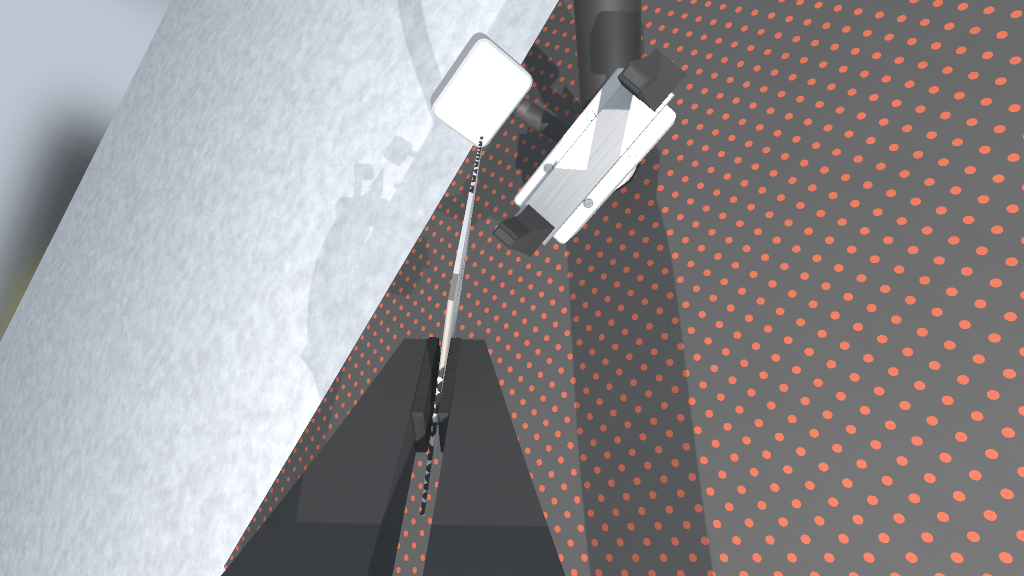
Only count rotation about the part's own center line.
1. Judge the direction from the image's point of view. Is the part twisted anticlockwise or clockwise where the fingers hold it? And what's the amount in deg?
Clockwise, 9.2°
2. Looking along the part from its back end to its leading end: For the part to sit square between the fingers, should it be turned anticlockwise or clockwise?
Anticlockwise
